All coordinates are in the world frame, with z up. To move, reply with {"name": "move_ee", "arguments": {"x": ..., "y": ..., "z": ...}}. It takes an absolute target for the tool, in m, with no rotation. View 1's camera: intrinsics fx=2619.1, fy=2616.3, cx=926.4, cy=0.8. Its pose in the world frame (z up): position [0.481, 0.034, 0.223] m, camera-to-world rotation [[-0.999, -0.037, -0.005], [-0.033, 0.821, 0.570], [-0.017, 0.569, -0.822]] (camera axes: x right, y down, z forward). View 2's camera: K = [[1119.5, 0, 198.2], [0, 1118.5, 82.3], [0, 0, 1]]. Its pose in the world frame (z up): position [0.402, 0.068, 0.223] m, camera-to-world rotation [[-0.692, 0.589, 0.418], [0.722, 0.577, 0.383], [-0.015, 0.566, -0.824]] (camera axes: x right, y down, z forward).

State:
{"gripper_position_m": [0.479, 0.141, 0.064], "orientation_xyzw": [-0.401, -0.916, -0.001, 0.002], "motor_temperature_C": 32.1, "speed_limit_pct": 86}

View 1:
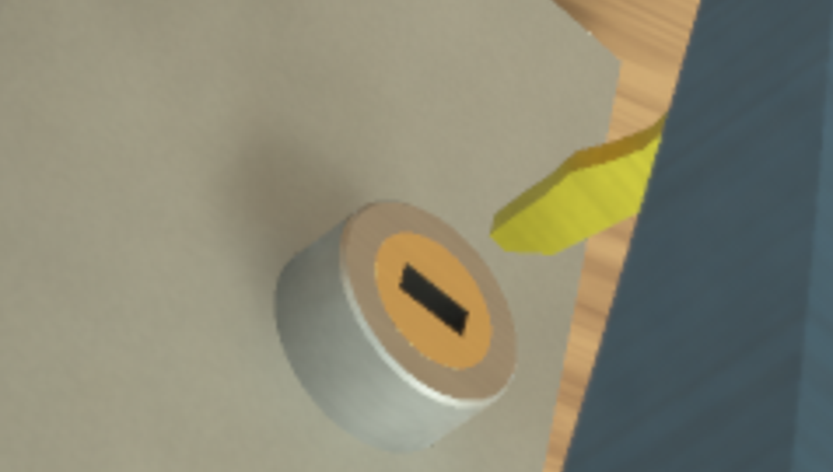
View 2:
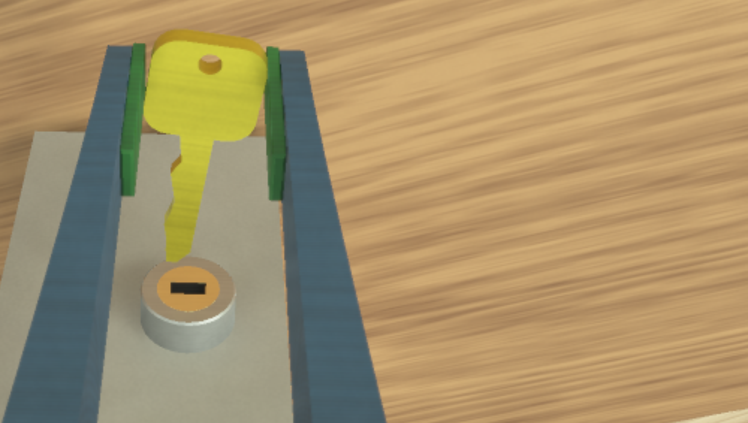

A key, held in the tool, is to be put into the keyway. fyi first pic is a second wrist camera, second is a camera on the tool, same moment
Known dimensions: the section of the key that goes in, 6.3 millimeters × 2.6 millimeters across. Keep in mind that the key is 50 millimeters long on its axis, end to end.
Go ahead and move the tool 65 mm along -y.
{"name": "move_ee", "arguments": {"x": 0.479, "y": 0.076, "z": 0.064}}
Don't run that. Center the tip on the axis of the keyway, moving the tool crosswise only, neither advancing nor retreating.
{"name": "move_ee", "arguments": {"x": 0.477, "y": 0.143, "z": 0.060}}
